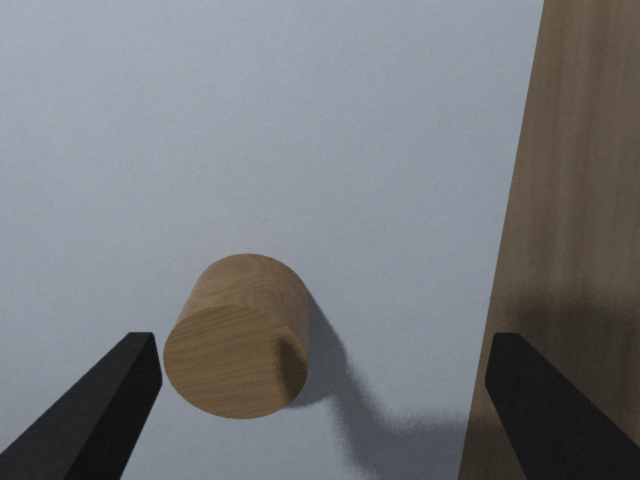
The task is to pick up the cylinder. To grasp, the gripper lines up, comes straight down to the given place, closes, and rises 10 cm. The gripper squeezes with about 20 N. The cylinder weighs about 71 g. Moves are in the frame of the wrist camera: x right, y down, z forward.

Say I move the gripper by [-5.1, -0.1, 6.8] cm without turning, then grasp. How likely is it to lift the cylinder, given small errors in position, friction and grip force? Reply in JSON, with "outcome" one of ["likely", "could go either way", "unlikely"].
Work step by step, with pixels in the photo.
Open fingertips: [92, 306] and [290, 306]
Their height above the table: 4.1 cm
Way in: clear.
The fingers overlap it by 0.3 cm from their tips.
They meet a corner or a slope.
That's too steep for friction to hold.
Answer: {"outcome": "unlikely"}

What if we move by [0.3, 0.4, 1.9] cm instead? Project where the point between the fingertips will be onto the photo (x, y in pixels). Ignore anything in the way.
[332, 352]

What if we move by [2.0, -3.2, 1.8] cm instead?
[395, 221]
